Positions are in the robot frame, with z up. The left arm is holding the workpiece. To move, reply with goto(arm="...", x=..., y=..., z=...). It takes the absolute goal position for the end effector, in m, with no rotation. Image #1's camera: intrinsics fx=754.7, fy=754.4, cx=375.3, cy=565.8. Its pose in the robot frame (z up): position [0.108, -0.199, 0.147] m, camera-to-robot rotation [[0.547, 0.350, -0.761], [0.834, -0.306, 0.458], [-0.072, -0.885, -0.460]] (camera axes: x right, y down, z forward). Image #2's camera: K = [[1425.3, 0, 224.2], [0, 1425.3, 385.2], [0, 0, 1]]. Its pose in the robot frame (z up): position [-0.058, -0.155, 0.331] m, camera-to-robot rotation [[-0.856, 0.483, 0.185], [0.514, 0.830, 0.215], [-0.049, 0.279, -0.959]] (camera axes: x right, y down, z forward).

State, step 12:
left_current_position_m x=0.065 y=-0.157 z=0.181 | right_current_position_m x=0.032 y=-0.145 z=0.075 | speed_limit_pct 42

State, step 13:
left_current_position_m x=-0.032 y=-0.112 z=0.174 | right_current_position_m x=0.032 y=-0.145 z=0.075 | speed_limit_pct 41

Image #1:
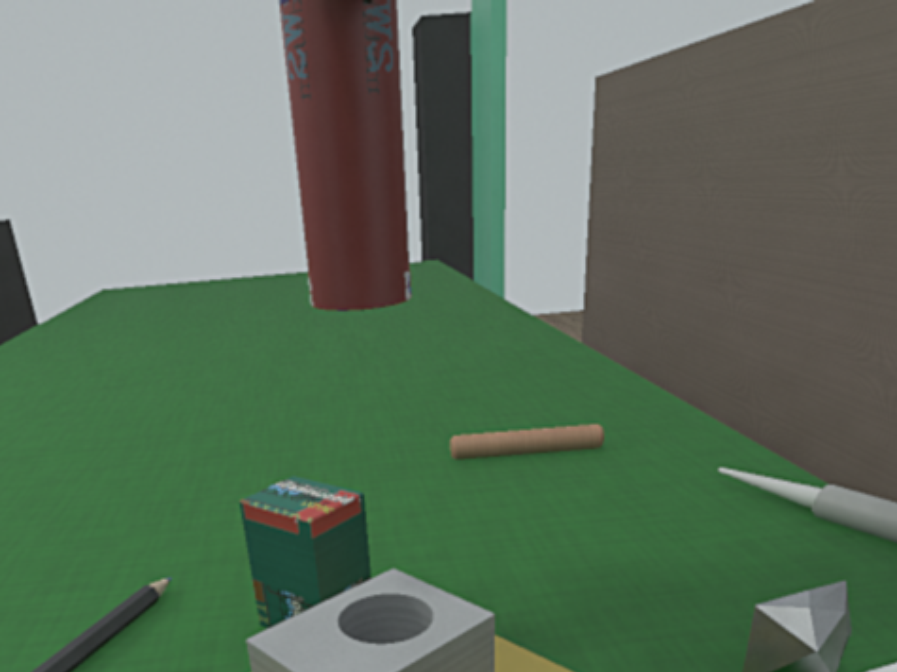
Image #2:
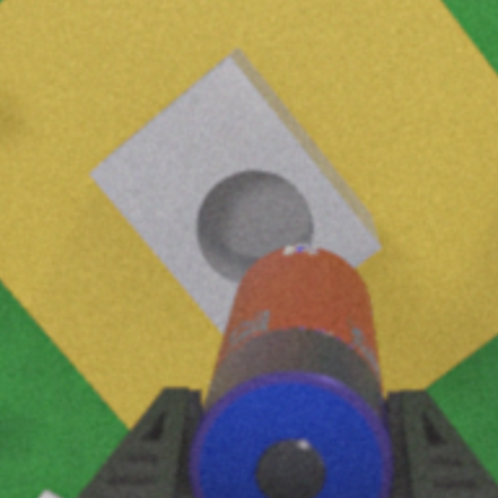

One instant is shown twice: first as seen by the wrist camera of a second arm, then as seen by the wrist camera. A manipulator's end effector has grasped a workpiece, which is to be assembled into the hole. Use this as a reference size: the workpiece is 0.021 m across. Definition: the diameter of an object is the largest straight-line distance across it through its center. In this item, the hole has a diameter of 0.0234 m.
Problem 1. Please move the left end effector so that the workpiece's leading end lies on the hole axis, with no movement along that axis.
goto(arm="left", x=-0.024, y=-0.117, z=0.174)

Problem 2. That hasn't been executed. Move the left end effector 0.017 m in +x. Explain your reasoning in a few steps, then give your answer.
Now at x=-0.032 y=-0.112 z=0.174
Move by x=0.017 y=0.000 z=0.000
x: -0.032 + 0.017 = -0.015
y: -0.112 + 0.000 = -0.112
z: 0.174 + 0.000 = 0.174
Final answer: goto(arm="left", x=-0.015, y=-0.112, z=0.174)
